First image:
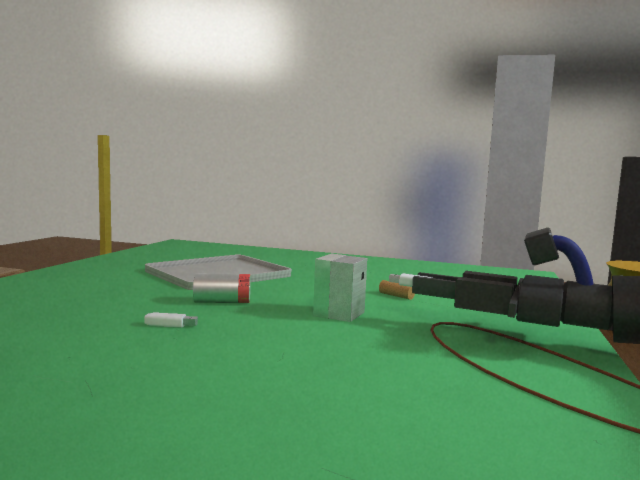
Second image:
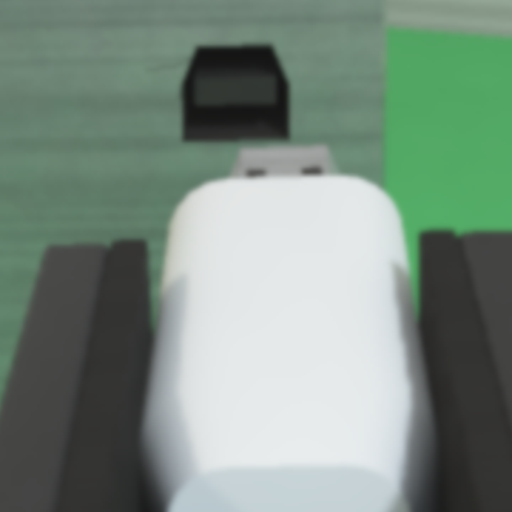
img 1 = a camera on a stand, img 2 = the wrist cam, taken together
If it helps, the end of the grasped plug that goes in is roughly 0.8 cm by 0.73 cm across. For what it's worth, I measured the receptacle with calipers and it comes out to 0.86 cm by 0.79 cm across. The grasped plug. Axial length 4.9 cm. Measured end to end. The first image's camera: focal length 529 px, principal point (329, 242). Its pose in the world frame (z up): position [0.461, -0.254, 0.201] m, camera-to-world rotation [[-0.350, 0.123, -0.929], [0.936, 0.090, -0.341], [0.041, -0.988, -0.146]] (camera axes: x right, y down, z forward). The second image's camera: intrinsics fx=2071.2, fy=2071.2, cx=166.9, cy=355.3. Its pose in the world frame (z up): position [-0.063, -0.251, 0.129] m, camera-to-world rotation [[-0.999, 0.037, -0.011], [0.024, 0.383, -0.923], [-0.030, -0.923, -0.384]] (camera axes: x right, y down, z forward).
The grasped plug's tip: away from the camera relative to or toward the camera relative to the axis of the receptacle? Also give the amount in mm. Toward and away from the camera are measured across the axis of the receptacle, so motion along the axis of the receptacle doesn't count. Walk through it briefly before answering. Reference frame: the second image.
The second image: leading end at (285, 198), receptacle at (235, 93)
The first image: leading end at (390, 277), receptacle at (362, 275)
Let g be the gap along the axis, d the offset away from the second image's camera, and s the offset to the right in the second image
s ≈ 3.6 mm
In the second image it looks 6.7 mm out along the axis: 0.27 g + 0.96 d - 0.04 s = 6.7
In the first image it looks 28.6 mm out along the axis: 0.94 g + 0.07 d + 0.33 s = 28.6
Solving: g = 29.2 mm, d = -1.1 mm
Final answer: toward, 1.1 mm

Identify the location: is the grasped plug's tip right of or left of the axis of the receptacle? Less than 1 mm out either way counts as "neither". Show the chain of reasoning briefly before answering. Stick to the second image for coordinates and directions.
Leading end at (285, 198), receptacle at (235, 93)
Gap along the axis ≈ 29.1 mm
Pushed straight in, it lands at (281, 82)
Its miss has a component of 45.9 px right
Scale that way ≈ 12.64 px/mm
Offset = 45.9 / 12.64 = 3.6 mm
Final answer: right

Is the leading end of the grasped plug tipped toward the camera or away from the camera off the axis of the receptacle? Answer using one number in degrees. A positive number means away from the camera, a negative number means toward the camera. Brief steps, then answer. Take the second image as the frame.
If it were straight, the grasped plug would be seen about 18° from end-on
It's seen about 19° from end-on
Its rear end leans 19 - 18 = 1° away from the camera, so its leading end points toward the camera
Final answer: -1

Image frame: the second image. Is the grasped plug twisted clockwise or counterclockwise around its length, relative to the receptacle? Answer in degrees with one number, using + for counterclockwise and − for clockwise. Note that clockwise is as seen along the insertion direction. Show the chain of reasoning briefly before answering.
Across its leading end, its midline runs from (224, 200) to (345, 196)
Matched to the receptacle, that would run from (224, 199) to (345, 197)
So it's rolled about 1° counterclockwise
Final answer: +1
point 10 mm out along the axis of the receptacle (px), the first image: (371, 276)
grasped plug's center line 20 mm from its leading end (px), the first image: (408, 280)
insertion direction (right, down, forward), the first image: [-0.91, -0.10, 0.40]
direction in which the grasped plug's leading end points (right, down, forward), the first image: [-0.91, -0.11, 0.41]
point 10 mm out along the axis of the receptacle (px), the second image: (233, 129)
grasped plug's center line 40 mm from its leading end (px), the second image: (288, 465)
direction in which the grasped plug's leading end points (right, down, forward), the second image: [0.05, -0.39, 0.92]
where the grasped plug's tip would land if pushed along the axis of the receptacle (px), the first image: (364, 274)
